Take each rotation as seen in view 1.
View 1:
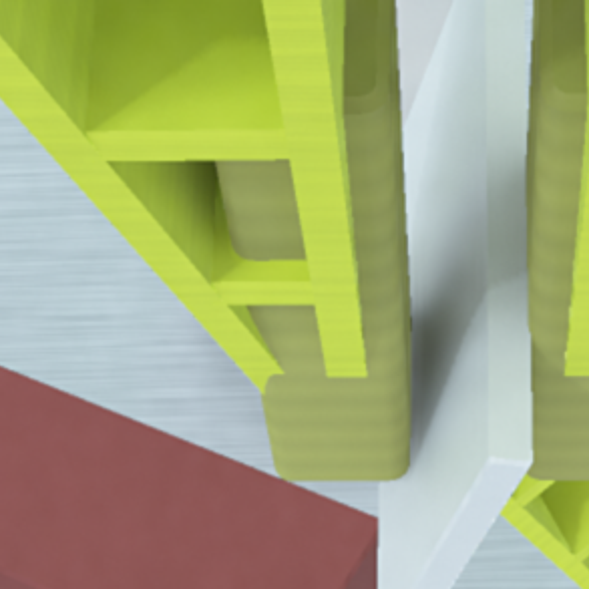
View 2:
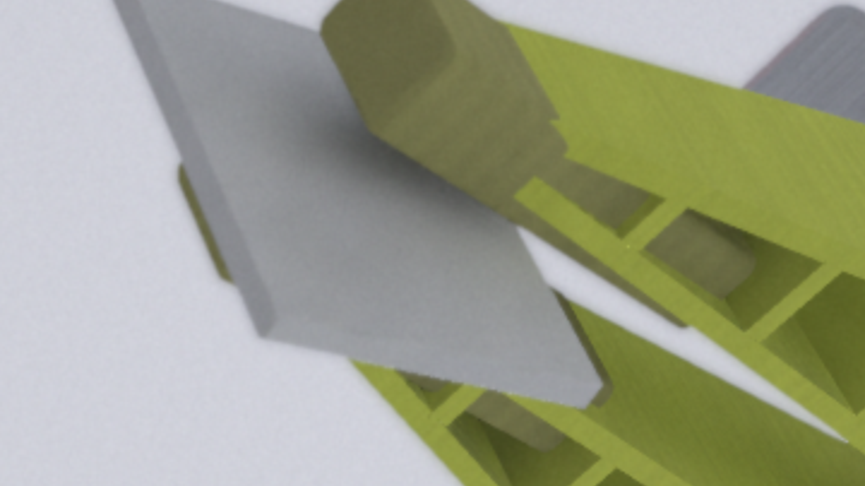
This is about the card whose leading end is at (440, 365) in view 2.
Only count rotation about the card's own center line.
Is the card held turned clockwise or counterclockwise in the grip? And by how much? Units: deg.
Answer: 15° clockwise
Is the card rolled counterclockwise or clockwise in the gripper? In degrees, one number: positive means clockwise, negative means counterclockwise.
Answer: 15
